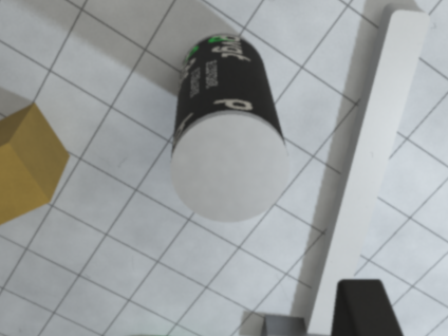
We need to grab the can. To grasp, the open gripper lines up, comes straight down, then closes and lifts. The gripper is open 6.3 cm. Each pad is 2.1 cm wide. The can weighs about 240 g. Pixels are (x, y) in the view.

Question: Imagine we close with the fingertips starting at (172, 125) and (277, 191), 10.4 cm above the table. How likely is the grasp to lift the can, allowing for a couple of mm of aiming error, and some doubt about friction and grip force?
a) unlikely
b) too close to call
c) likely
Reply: b
